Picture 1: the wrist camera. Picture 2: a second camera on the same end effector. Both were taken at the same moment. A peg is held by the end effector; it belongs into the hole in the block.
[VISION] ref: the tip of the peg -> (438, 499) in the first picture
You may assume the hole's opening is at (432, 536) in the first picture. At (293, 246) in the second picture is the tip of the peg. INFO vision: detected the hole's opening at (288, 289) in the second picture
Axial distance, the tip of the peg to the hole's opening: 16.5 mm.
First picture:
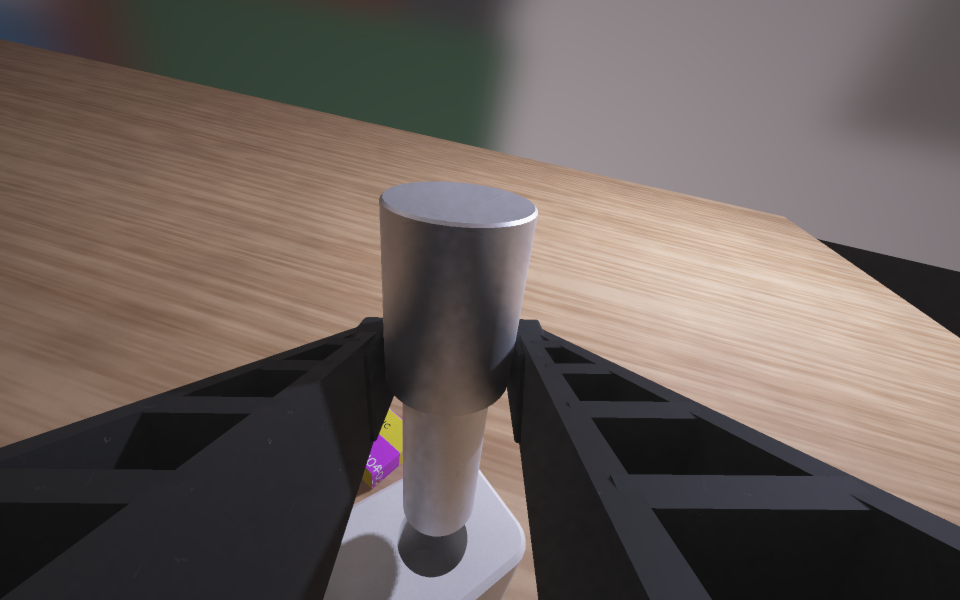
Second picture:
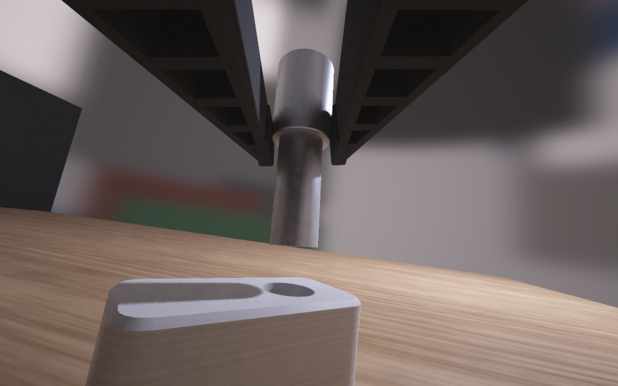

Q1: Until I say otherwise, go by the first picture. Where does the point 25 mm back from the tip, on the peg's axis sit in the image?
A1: (443, 438)
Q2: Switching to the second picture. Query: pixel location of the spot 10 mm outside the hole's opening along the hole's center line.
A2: (291, 262)
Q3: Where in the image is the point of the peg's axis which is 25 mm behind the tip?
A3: (297, 187)
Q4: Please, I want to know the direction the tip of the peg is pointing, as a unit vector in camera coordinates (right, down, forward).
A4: [-0.06, 0.97, -0.22]
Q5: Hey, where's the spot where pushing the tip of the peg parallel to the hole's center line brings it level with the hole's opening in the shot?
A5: (288, 287)
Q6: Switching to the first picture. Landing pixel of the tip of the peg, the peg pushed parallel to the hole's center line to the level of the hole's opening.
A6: (433, 529)
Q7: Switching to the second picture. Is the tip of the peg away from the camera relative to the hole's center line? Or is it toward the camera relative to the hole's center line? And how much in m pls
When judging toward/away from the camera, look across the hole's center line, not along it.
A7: 0.002 m away
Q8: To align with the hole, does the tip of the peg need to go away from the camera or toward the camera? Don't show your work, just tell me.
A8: toward
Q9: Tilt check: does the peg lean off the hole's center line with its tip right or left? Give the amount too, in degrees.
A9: 3.7° right
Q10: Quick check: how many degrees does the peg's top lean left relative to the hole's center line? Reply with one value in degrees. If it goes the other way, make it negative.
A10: 3.7
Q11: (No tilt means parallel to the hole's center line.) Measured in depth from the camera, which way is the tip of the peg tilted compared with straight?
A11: Toward the camera
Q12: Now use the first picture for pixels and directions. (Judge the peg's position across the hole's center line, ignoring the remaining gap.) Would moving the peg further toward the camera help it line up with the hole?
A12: Yes
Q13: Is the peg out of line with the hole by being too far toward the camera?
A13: No
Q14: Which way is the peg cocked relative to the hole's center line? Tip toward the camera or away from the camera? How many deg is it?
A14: 3.1° toward
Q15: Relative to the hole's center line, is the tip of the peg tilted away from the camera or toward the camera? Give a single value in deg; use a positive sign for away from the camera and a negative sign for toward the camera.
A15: -3.1
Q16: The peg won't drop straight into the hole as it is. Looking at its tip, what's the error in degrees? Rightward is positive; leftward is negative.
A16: +4.2°
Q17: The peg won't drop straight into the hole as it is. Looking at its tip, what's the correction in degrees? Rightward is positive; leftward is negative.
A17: -4.2°
